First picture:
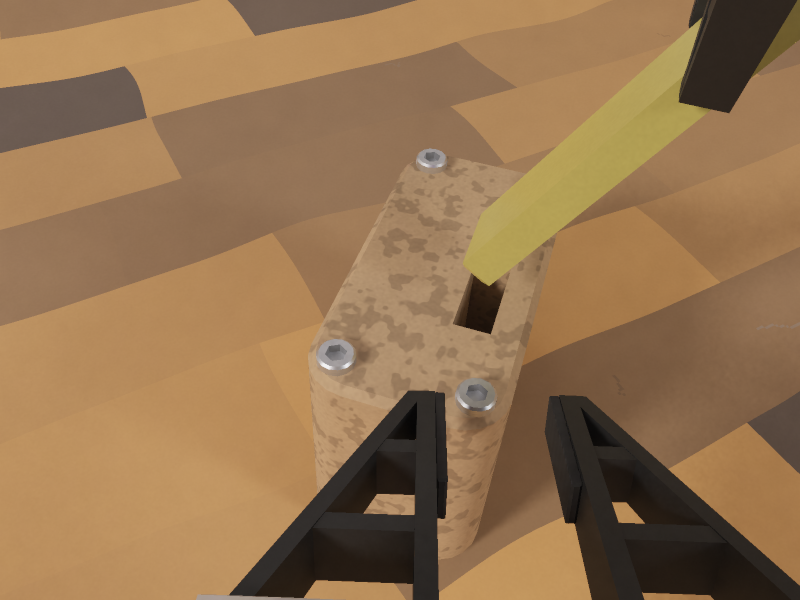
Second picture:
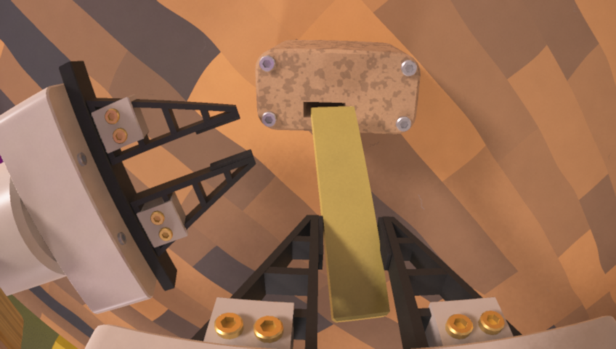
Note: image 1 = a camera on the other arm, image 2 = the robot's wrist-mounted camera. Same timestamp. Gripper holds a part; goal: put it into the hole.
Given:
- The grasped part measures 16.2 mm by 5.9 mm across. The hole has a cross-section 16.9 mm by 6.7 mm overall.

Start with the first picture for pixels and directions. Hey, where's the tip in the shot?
(481, 251)

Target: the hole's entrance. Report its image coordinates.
(483, 294)

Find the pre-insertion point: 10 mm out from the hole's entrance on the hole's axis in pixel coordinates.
(490, 253)

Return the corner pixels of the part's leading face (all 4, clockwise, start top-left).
(480, 222), (497, 237), (482, 282), (464, 266)

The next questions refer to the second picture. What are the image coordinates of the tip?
(332, 110)

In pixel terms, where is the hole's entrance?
(324, 110)

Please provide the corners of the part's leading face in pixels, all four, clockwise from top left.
(313, 107), (351, 106), (349, 113), (313, 114)

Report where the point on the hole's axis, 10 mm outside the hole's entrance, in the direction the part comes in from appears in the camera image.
(323, 117)

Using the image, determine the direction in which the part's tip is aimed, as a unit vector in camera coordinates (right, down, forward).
[-0.08, -0.87, 0.49]

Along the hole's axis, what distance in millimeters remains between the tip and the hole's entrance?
7.0 mm

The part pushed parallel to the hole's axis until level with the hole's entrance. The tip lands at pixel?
(332, 105)

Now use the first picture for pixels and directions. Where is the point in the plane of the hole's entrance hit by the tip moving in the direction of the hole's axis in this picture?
(476, 279)

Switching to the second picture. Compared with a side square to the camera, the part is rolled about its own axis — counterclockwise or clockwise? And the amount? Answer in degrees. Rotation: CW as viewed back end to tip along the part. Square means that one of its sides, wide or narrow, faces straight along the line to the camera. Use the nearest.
clockwise, 10°

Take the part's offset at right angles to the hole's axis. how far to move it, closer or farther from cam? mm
farther, 2.2 mm

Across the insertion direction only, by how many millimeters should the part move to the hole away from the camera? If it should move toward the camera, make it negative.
+2.2 mm

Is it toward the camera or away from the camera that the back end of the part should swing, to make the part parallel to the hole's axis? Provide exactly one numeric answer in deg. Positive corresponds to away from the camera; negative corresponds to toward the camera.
-33

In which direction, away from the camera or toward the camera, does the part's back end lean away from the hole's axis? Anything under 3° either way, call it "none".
away

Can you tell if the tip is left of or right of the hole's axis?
right

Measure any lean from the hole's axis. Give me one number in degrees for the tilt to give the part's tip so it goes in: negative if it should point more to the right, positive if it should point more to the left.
-10°

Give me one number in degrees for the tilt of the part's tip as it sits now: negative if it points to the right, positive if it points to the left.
+10°

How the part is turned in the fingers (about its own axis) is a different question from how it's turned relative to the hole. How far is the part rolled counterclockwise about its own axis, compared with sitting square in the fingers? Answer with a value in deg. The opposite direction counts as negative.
-1
